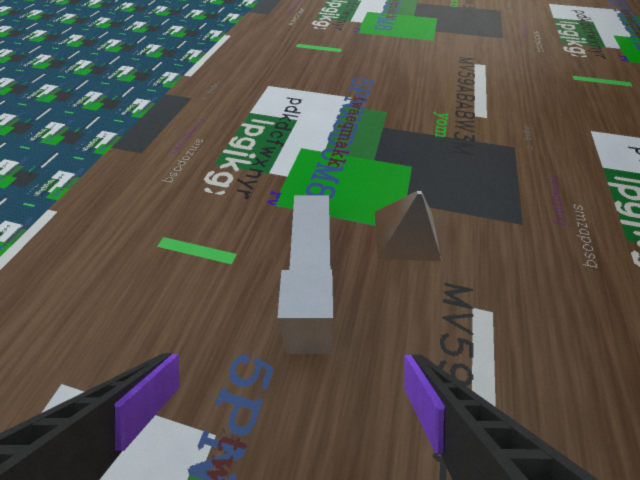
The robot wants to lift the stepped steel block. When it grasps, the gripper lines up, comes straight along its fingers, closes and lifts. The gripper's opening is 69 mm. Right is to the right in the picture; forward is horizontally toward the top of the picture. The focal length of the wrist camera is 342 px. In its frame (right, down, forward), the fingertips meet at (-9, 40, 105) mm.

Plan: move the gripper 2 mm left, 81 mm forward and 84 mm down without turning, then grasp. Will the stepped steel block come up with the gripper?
Yes.

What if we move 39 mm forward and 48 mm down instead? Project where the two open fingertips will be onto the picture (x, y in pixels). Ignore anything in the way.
(232, 318) and (373, 318)

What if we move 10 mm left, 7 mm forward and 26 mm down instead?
(179, 373) and (361, 374)

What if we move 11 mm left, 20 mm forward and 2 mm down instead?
(166, 312) and (363, 313)

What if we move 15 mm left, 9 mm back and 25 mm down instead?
(154, 416) and (351, 418)

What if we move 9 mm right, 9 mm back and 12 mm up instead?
(190, 393) and (453, 395)

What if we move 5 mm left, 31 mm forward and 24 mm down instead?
(205, 310) and (370, 311)

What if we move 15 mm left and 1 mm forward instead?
(133, 367) and (355, 368)

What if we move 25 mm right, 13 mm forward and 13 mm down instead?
(271, 344) and (463, 345)
